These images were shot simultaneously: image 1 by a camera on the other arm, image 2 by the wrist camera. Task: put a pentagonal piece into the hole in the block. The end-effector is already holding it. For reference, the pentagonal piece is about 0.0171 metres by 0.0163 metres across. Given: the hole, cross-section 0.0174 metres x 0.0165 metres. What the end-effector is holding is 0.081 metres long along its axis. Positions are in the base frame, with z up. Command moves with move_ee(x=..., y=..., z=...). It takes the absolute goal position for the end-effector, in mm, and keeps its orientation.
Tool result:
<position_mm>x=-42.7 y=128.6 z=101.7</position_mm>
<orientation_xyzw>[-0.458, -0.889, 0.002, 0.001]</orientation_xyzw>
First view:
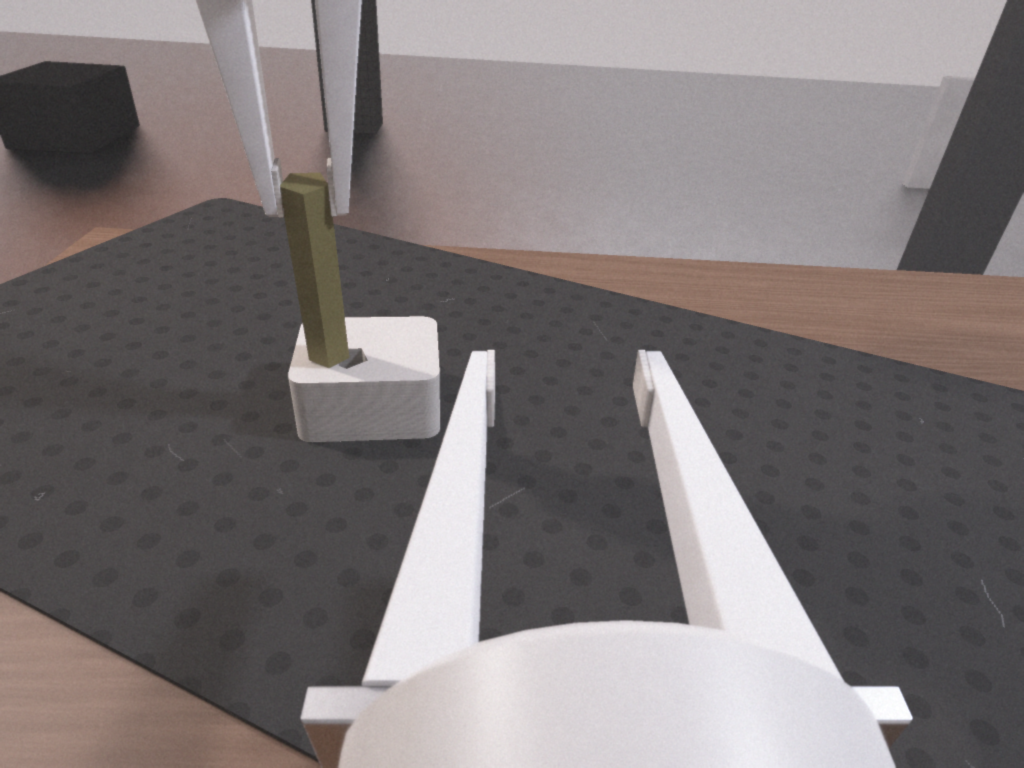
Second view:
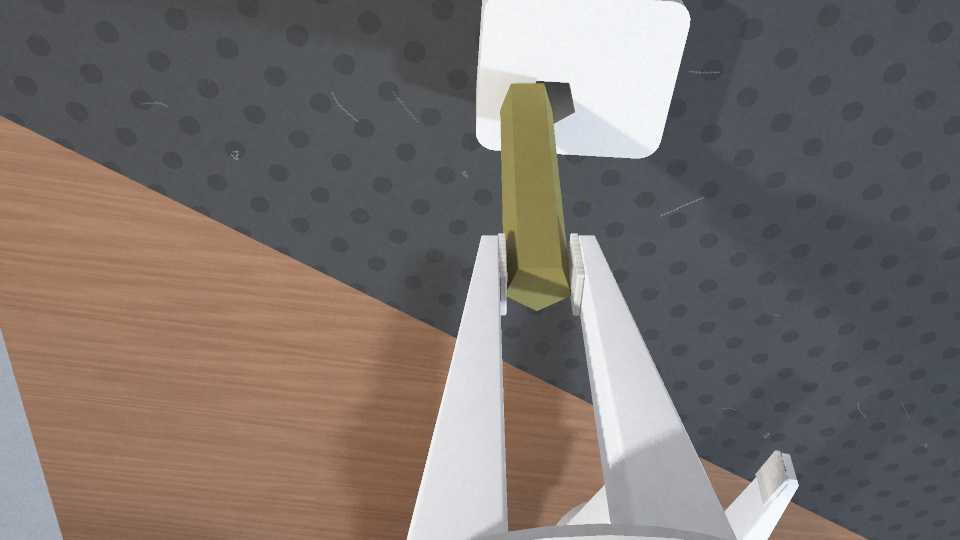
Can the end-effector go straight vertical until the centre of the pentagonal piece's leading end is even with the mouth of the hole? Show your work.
Now at x=-42.7 y=128.6 z=101.7
Move by x=0.0 y=0.0 z=-1.4
x: -42.7 + 0.0 = -42.7
y: 128.6 + 0.0 = 128.6
z: 101.7 - 1.4 = 100.3
Answer: move_ee(x=-42.7, y=128.6, z=100.3)
